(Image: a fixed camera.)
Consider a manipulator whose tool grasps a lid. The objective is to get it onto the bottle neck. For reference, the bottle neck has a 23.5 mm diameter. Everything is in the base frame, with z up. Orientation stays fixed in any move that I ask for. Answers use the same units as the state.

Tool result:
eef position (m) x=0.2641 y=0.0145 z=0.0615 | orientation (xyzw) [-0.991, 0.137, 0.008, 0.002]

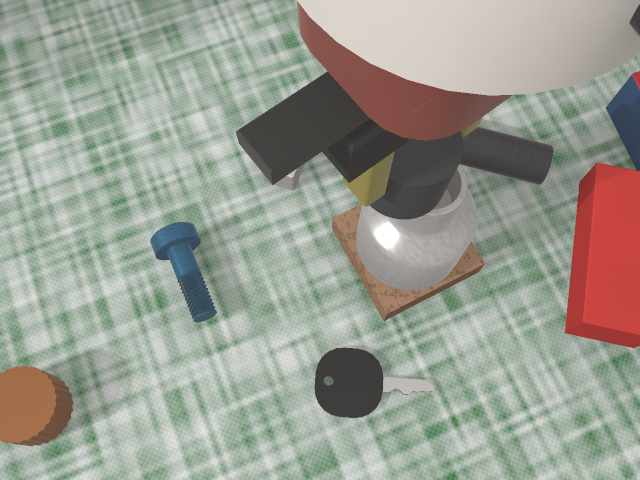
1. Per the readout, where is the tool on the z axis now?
0.0615
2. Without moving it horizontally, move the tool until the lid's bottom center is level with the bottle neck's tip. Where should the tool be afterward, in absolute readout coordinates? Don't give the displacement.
x=0.2641 y=0.0145 z=0.0607
